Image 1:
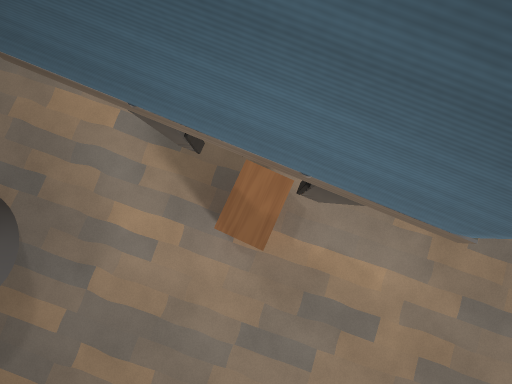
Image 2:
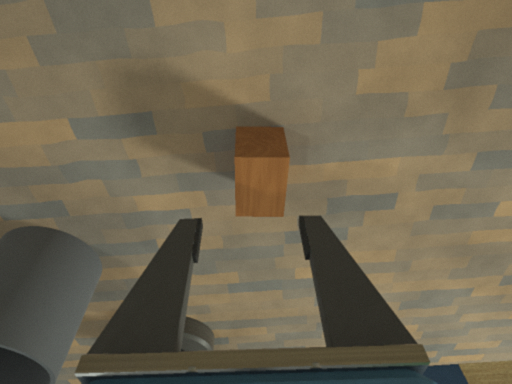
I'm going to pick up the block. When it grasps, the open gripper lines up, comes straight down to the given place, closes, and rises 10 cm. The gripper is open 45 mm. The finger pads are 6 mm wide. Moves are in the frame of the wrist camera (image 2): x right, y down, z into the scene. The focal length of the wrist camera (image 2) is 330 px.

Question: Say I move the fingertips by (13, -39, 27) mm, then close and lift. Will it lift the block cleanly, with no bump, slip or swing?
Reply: No.

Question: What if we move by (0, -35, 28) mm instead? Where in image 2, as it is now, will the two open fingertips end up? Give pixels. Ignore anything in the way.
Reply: (210, 153) and (291, 152)

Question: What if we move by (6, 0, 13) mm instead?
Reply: (219, 219) and (307, 217)

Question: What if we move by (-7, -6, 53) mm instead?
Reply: (205, 205) and (276, 203)

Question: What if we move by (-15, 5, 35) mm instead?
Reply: (186, 225) and (264, 223)
